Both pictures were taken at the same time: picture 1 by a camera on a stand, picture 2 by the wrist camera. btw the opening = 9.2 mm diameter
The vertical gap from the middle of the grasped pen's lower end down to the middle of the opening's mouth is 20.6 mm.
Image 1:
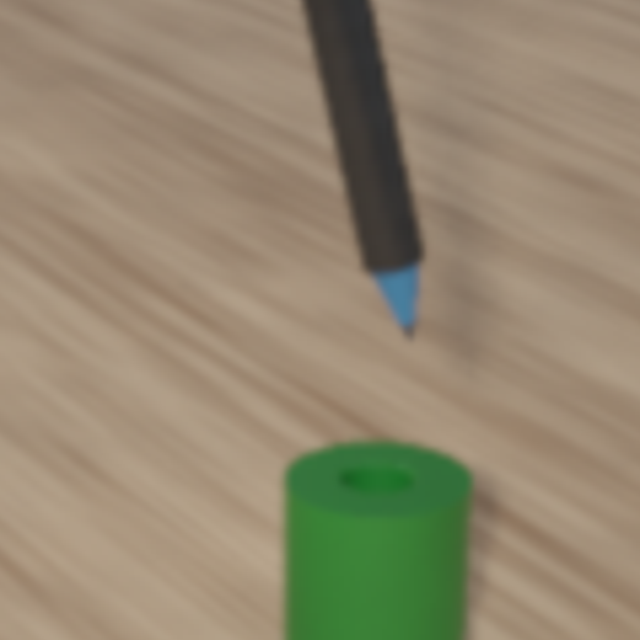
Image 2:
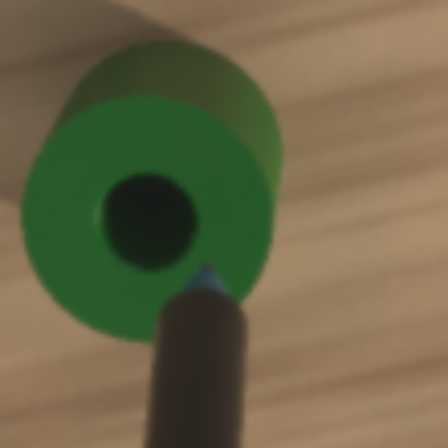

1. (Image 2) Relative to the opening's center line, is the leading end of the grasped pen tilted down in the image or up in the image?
Up

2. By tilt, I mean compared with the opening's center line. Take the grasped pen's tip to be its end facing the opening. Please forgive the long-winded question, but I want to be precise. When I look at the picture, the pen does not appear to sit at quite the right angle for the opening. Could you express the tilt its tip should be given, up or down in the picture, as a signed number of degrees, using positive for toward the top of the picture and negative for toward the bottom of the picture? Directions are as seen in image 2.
-14°

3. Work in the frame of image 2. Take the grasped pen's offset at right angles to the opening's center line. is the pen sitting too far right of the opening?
yes

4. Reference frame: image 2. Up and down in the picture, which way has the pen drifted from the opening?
Up
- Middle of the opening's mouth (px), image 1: (378, 477)
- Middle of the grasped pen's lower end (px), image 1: (411, 339)
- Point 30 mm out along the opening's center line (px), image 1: (383, 246)
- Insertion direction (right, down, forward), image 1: [0.00, 0.85, 0.53]
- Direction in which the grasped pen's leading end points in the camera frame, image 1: [0.23, 0.78, 0.59]
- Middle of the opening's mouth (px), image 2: (146, 221)
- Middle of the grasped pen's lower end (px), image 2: (207, 266)
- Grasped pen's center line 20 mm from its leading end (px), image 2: (197, 388)
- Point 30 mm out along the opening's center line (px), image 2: (118, 309)
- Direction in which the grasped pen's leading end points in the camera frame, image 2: [0.02, -0.57, 0.82]
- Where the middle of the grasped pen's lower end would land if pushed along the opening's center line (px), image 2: (219, 208)
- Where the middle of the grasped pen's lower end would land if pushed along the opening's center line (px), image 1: (406, 498)
